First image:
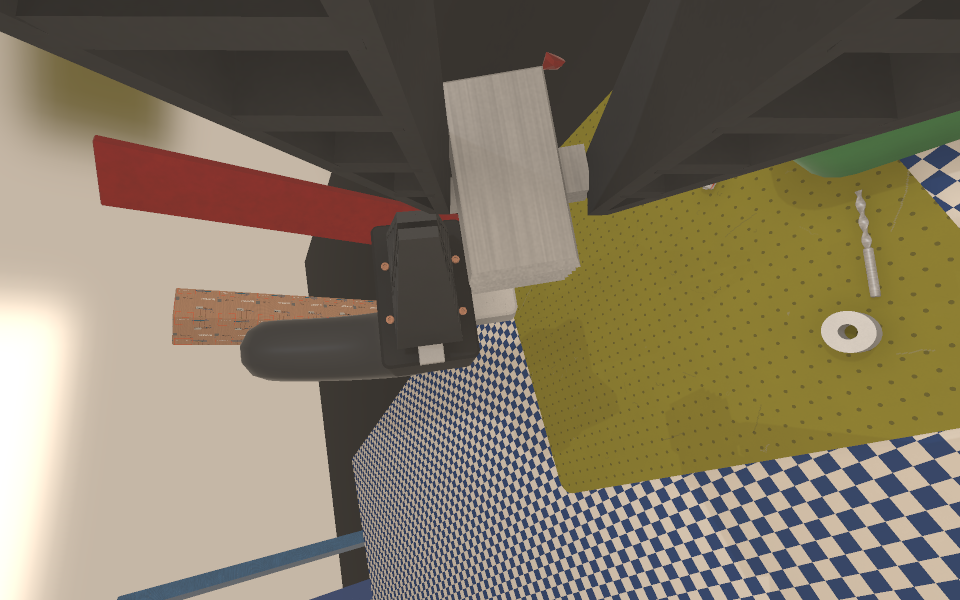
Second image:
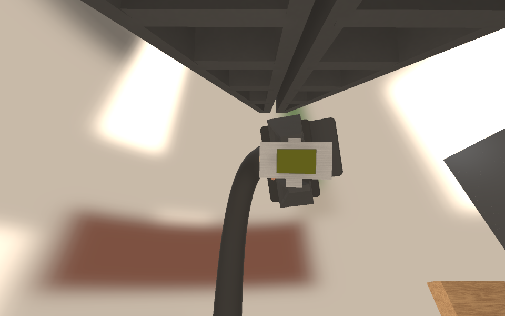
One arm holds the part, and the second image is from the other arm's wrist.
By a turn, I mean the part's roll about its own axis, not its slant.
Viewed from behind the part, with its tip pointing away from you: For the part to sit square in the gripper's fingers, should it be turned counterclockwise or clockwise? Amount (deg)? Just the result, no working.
9° clockwise

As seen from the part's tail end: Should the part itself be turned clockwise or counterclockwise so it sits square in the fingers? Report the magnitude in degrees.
9° clockwise

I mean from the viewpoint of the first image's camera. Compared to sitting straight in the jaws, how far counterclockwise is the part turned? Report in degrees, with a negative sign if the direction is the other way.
9
